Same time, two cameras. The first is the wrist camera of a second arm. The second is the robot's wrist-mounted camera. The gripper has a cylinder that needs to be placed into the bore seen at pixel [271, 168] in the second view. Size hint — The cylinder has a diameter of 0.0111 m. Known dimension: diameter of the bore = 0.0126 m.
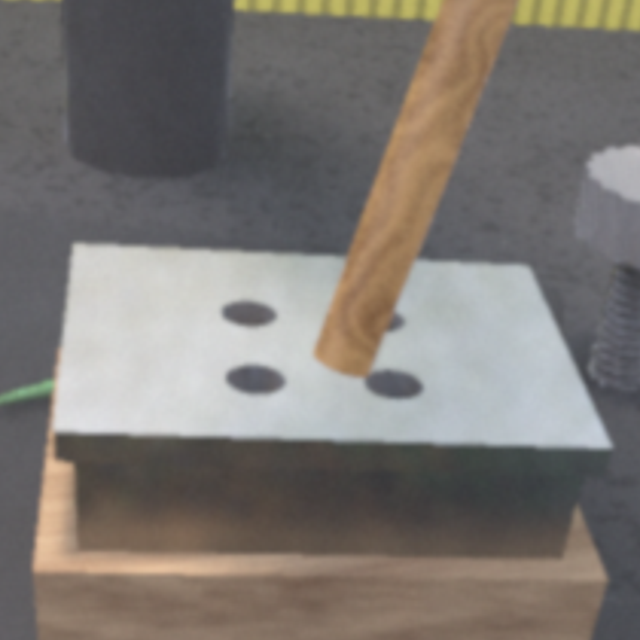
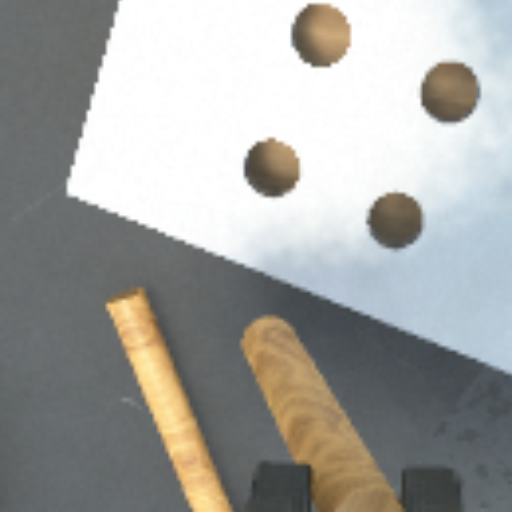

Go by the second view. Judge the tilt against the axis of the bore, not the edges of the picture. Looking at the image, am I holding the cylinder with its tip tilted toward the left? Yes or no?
Yes

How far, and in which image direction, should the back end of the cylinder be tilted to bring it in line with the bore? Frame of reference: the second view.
16° to the left

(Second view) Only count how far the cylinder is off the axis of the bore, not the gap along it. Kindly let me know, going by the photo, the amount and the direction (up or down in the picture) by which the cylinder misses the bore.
Down, 32.2 mm

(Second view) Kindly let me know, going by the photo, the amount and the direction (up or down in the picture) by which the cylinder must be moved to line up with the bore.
Up, 32.2 mm
